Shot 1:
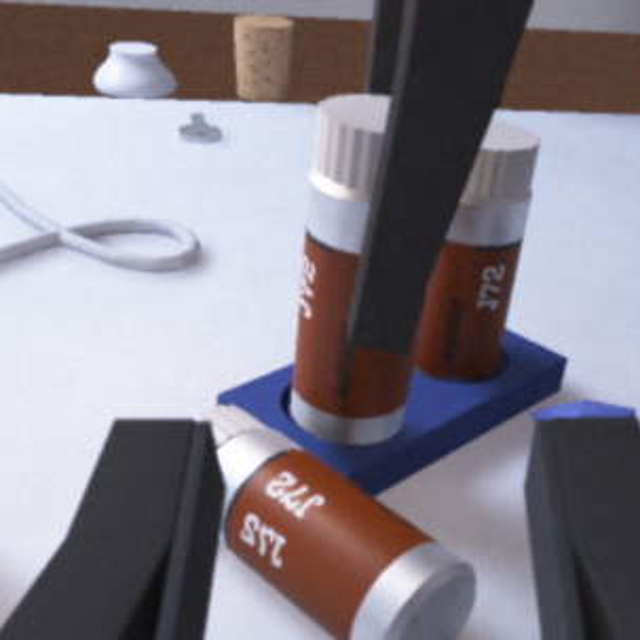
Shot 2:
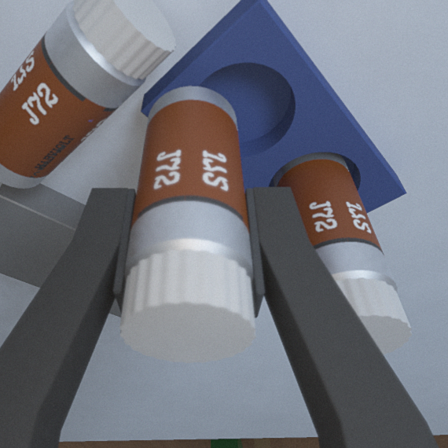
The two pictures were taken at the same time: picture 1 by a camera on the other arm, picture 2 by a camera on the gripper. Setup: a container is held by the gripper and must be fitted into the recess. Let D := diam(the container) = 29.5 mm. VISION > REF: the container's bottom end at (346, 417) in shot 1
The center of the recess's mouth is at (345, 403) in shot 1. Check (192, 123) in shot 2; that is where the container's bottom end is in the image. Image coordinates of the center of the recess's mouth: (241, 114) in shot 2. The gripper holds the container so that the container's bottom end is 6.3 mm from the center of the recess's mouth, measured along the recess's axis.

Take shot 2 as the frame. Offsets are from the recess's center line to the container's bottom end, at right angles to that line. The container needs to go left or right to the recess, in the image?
Right

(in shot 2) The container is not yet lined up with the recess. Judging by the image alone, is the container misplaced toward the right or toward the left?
Toward the left

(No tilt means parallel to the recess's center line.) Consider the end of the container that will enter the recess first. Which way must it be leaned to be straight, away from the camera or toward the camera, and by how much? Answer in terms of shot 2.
Away from the camera, 2°

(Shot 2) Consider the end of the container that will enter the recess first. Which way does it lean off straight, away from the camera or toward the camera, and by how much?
Toward the camera, 2°
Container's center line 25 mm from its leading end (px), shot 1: (357, 332)
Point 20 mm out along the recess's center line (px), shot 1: (350, 339)
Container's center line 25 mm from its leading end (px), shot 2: (190, 173)
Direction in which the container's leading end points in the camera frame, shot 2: [0.03, -0.75, 0.66]
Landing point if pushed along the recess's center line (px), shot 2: (192, 113)
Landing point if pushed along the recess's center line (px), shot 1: (345, 437)

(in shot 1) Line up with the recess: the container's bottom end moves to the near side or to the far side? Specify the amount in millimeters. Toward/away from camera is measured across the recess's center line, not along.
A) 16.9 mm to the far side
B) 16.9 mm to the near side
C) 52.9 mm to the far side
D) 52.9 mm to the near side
A

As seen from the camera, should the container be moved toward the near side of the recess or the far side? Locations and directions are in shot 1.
far
